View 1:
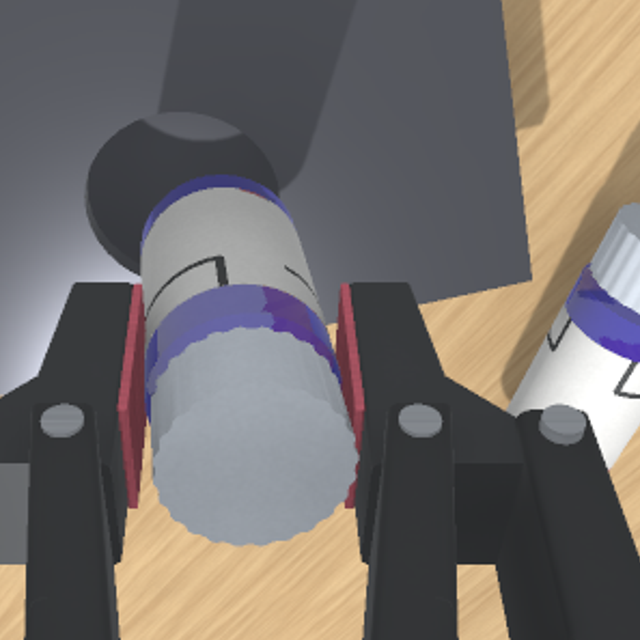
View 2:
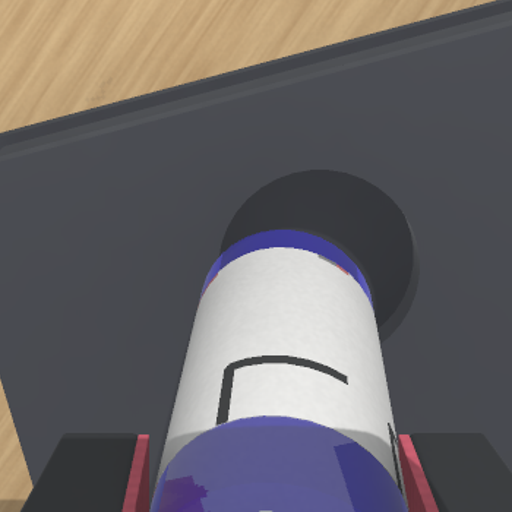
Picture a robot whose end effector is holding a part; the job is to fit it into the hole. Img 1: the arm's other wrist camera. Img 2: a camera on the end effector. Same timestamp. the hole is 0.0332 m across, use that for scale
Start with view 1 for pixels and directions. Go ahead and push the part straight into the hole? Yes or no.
No. Swing the part's rear end 5° to the left and 5° further from the camera, pivoting on its leading end. Move the part 6.3 mm to the left. Then guide it straight in.
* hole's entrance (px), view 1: [182, 204]
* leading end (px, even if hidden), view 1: [218, 242]
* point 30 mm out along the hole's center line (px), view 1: [173, 303]
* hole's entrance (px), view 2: [319, 268]
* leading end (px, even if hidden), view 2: [286, 302]
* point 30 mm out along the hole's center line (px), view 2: [349, 385]
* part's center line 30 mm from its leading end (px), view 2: [281, 471]
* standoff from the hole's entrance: 11.6 mm
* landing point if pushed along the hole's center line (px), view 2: [280, 265]
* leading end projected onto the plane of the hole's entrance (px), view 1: [219, 207]

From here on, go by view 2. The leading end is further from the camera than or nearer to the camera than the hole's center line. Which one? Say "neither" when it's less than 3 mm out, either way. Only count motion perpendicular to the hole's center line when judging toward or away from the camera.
neither

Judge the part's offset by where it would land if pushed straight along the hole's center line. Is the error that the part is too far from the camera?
No

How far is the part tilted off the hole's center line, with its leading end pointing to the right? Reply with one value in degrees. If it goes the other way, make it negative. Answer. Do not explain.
+6

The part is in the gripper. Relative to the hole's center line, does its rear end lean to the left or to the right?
left
